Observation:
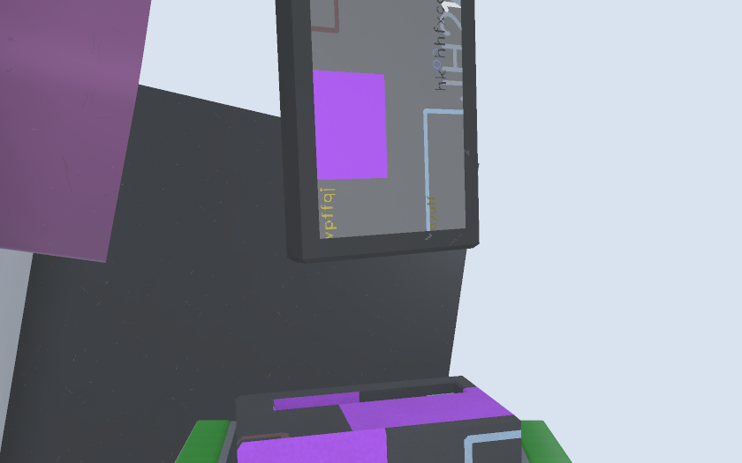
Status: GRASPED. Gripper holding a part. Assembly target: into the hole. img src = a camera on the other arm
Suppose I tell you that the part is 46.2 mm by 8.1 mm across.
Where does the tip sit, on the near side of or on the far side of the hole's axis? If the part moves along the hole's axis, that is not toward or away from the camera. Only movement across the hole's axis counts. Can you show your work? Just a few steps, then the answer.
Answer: Tip at (388, 254), hole at (369, 394)
Gap along the axis ≈ 36.3 mm
Pushed straight in, it lands at (393, 410)
Its miss has a component of 16.4 px to the near side
Scale that way ≈ 1.33 px/mm
Offset = 16.4 / 1.33 = 12.3 mm
Final answer: Near side
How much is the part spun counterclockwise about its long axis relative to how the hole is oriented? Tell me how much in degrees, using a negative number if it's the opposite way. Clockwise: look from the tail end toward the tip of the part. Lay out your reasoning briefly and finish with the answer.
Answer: Across its tip, its midline runs from (299, 262) to (465, 247)
Matched to the hole, that would run from (291, 259) to (480, 249)
So it's rolled about 18° counterclockwise
Final answer: 18
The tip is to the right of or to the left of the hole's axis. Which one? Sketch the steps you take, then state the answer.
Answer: Tip at (388, 254), hole at (369, 394)
Gap along the axis ≈ 36.3 mm
Pushed straight in, it lands at (393, 410)
Its miss has a component of 23.0 px right
Scale that way ≈ 4.15 px/mm
Offset = 23.0 / 4.15 = 5.5 mm
Final answer: Right
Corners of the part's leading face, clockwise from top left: (293, 261), (457, 246), (473, 248), (305, 263)
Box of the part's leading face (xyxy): [293, 246, 473, 263]
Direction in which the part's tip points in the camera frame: [0.04, 1.00, 0.09]
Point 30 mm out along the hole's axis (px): (365, 276)
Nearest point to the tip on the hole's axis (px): (364, 250)
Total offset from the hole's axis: 13.5 mm
